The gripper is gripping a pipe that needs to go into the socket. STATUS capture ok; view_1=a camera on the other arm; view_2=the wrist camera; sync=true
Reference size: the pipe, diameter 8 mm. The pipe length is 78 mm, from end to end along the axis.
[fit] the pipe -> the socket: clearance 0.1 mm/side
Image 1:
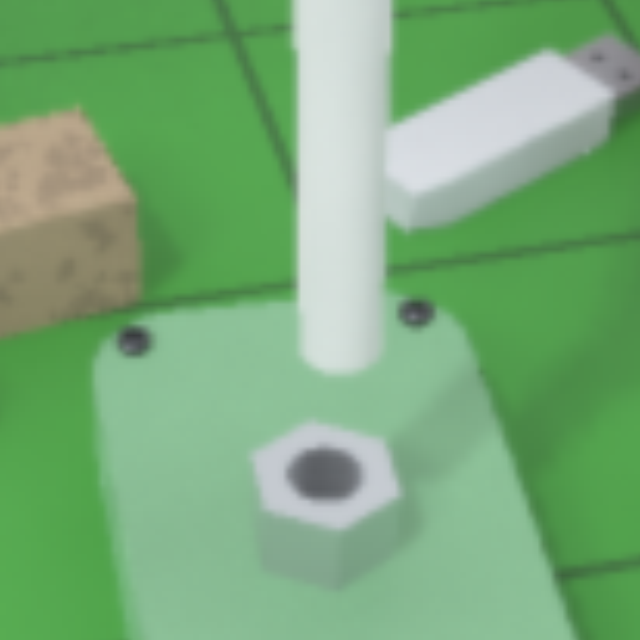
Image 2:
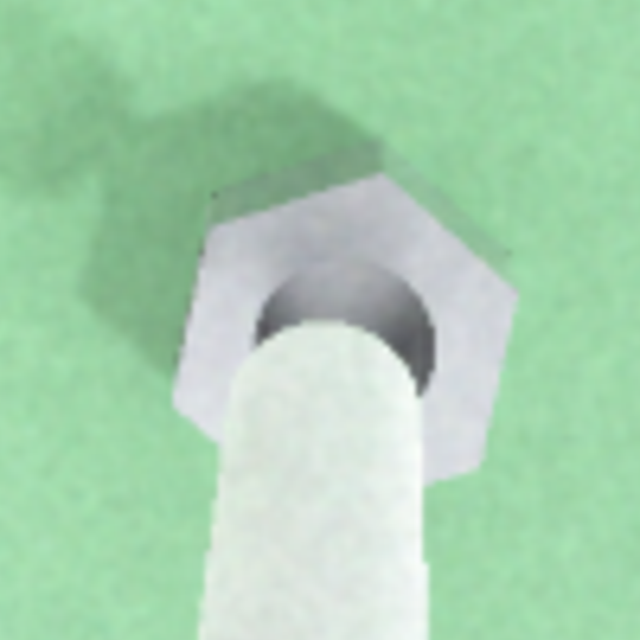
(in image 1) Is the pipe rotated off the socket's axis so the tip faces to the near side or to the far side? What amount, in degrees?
near side, 1 deg

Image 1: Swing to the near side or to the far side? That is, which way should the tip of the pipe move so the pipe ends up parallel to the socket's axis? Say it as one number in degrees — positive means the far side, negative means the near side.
1

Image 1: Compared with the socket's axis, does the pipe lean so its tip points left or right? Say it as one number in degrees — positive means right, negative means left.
2

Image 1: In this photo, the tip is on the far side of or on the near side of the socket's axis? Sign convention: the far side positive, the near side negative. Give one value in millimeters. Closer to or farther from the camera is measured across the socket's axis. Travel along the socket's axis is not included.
1
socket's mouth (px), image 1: (325, 474)
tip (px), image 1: (341, 346)
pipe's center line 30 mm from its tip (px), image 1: (343, 80)
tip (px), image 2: (323, 416)
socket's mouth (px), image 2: (344, 348)
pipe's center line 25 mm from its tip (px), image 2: (314, 599)
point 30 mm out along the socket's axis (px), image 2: (348, 512)
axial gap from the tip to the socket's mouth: 17 mm
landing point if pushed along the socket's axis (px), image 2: (323, 331)
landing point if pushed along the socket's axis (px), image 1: (333, 468)
